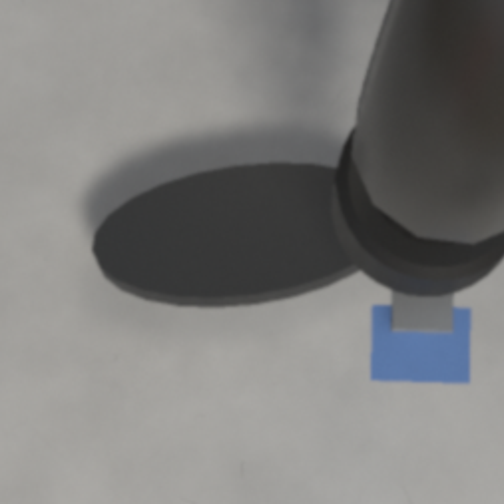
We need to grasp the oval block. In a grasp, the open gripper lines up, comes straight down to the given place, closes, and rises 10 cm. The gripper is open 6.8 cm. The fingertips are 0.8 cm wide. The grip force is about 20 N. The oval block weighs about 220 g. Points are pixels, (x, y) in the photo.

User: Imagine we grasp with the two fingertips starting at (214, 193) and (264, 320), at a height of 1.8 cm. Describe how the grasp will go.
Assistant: A finger hits the oval block on the way in.
